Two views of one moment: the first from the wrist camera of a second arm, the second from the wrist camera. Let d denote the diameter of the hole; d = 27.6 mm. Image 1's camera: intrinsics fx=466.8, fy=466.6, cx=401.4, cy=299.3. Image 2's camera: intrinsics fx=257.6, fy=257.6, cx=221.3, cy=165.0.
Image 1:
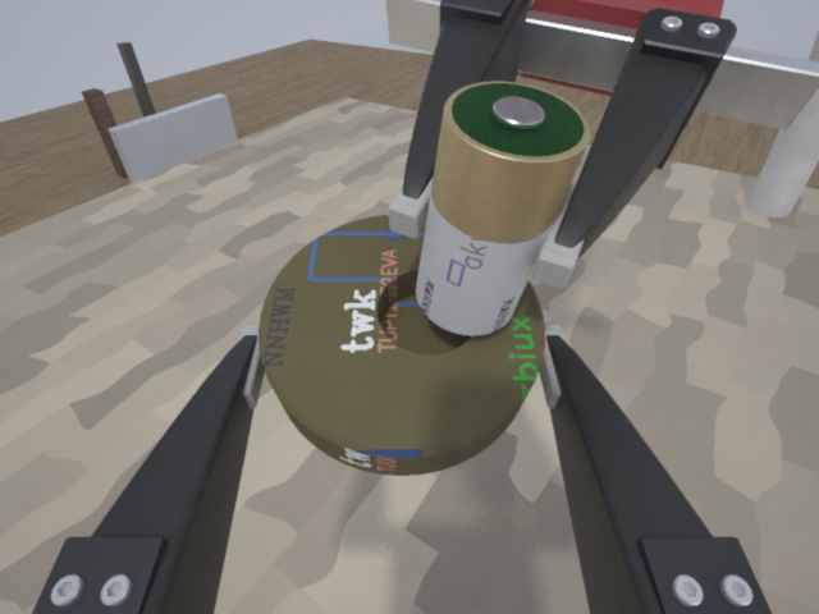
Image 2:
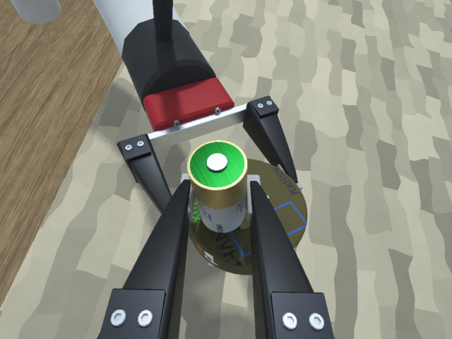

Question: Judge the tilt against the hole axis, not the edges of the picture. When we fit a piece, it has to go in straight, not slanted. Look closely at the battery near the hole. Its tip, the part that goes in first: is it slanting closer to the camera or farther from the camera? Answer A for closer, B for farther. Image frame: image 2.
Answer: B
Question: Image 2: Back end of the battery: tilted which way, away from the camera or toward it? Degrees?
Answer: Toward the camera, 5°
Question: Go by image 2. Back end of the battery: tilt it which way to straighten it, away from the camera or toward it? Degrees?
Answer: Away from the camera, 5°
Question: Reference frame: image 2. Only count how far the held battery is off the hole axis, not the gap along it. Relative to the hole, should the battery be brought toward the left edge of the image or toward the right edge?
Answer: It should be brought toward the right edge.
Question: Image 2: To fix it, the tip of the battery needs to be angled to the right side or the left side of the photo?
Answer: It needs to be angled to the left side.
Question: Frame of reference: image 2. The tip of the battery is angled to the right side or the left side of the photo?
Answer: It is angled to the right side.
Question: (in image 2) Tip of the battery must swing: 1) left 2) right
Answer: 1
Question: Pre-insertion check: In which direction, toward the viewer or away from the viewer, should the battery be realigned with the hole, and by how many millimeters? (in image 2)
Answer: Away from the viewer, 5 mm
